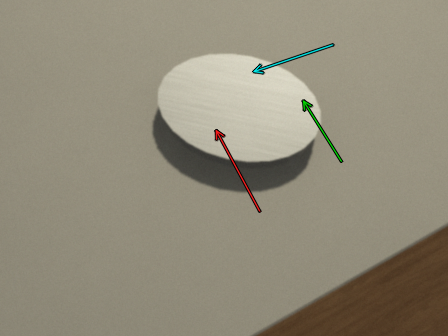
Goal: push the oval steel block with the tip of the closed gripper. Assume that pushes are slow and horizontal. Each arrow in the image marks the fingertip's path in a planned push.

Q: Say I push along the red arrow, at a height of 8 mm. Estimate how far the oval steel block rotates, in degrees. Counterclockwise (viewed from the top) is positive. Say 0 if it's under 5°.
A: -20
